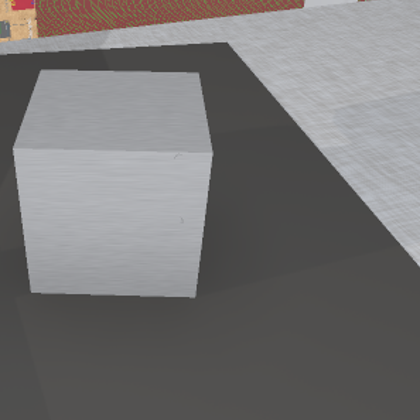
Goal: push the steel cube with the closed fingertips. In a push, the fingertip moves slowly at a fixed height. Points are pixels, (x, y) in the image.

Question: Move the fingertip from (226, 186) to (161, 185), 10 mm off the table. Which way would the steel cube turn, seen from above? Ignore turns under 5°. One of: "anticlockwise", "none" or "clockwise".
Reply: anticlockwise
